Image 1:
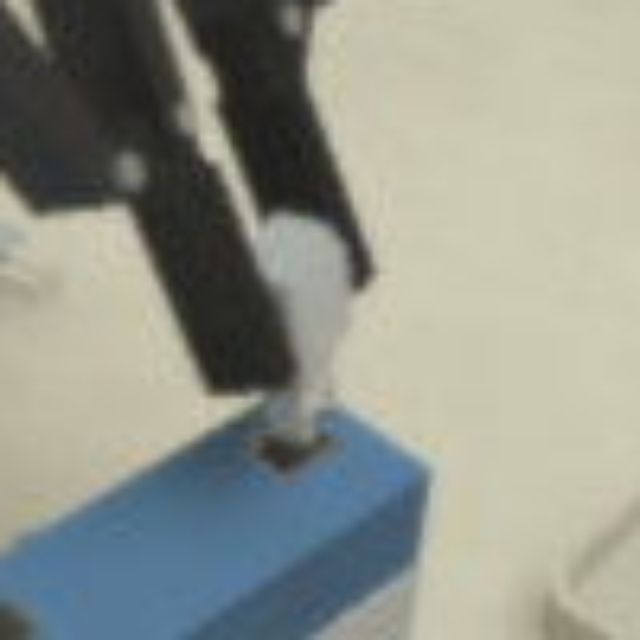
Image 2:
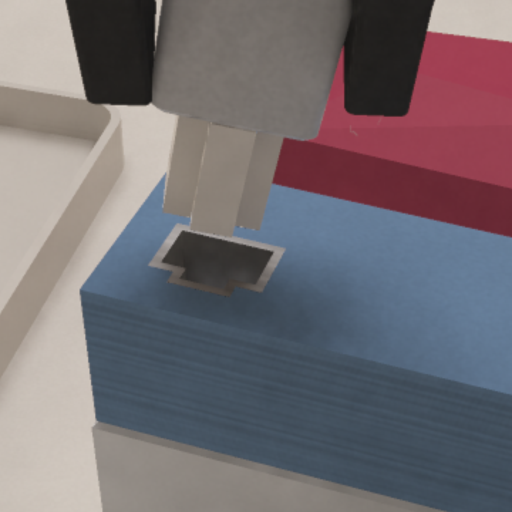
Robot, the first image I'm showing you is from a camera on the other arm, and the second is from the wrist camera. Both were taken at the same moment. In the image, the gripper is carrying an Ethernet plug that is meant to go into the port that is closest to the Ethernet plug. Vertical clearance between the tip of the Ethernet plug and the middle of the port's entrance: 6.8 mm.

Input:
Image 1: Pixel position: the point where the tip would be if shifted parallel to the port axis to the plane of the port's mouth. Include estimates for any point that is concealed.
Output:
(302, 447)
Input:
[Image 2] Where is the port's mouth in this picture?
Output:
(218, 257)
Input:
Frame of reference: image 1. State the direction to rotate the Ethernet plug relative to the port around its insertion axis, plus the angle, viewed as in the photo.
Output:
clockwise, 19°
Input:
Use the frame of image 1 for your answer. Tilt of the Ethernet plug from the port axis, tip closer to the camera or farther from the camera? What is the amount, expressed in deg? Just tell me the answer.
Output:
Farther, 8°
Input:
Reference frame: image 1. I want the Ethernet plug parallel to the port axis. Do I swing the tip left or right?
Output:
Left
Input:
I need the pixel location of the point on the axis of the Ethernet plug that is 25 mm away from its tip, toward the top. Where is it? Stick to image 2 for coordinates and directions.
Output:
(252, 12)
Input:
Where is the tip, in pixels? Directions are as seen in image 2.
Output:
(212, 205)
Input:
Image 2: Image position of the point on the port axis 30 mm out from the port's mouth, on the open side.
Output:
(215, 17)
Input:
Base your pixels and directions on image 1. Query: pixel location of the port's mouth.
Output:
(294, 447)
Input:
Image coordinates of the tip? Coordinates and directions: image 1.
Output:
(304, 415)
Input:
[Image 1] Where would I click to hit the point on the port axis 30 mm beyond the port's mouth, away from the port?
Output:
(307, 298)
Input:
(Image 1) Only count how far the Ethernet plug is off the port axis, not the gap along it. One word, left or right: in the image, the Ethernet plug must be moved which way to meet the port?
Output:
left
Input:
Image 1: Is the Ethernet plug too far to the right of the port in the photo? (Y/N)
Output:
Y
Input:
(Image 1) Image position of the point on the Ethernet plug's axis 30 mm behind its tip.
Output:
(286, 279)
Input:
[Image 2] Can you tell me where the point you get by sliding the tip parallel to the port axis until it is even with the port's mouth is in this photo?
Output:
(212, 252)
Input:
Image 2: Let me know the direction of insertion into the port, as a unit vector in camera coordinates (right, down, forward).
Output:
[-0.07, 0.66, 0.75]
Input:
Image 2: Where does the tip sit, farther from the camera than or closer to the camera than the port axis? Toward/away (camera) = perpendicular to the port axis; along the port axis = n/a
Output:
Farther
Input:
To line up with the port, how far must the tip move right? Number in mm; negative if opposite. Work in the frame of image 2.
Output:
0.6
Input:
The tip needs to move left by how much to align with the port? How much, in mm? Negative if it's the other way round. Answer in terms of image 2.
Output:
-0.6
